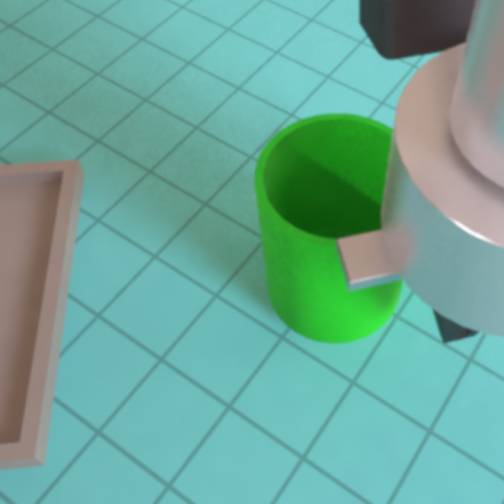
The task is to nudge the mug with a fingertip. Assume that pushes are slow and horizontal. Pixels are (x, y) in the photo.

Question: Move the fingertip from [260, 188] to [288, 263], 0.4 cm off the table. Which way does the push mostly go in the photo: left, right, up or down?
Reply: down

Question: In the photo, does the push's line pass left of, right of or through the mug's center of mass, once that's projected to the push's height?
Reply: Left of it

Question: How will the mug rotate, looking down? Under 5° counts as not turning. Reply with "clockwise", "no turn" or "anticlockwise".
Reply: anticlockwise
